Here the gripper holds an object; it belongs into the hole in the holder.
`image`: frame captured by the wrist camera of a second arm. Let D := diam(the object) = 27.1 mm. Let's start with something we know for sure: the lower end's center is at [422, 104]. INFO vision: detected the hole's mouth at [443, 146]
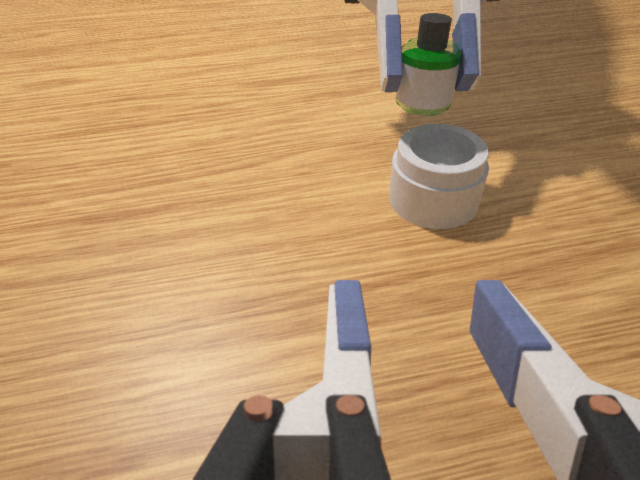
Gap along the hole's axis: 11.6 mm
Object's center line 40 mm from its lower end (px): [435, 19]
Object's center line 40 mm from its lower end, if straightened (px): [434, 20]
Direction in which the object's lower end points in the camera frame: [0.00, 0.74, 0.67]
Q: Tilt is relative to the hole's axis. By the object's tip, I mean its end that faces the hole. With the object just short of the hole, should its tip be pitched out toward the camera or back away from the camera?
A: Back away from the camera
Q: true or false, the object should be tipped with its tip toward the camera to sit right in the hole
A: false
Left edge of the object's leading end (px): [399, 102]
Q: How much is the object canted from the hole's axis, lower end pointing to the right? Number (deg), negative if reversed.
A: 0
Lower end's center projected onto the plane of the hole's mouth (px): [419, 125]
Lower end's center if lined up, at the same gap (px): [447, 125]
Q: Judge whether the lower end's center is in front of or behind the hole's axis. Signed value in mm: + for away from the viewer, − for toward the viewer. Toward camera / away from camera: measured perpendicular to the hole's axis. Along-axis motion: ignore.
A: 16.6
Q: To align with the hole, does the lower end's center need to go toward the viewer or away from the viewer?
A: Toward
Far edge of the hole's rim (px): [445, 129]
